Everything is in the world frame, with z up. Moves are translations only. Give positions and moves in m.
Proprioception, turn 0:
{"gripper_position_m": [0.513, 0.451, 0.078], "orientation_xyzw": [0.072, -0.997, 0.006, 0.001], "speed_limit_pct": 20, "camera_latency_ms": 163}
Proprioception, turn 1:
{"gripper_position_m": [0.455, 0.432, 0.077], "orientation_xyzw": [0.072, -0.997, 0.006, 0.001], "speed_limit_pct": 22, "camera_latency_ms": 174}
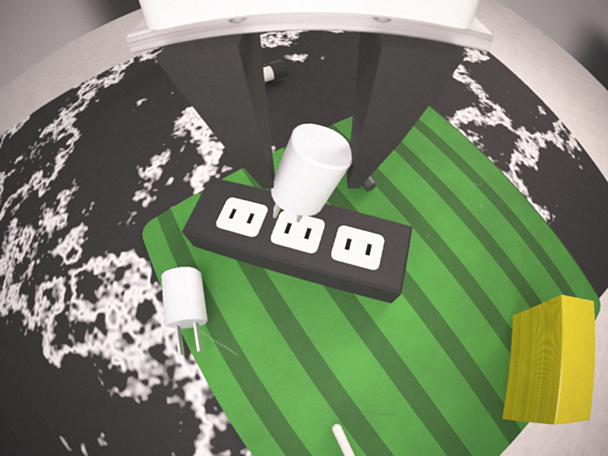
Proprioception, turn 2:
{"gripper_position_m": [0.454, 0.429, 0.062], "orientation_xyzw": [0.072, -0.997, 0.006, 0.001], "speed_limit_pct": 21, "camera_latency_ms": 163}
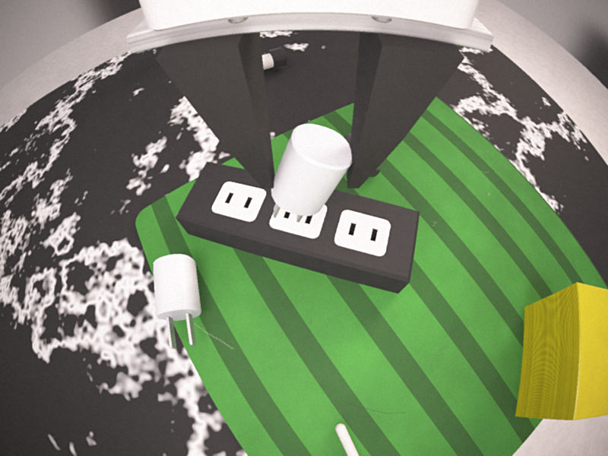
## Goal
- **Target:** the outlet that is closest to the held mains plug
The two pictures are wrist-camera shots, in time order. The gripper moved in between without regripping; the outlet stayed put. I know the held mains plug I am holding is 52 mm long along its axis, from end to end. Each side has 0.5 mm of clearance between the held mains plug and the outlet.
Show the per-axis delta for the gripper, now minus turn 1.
[-0.001, -0.003, -0.015]
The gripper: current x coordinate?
0.454 m
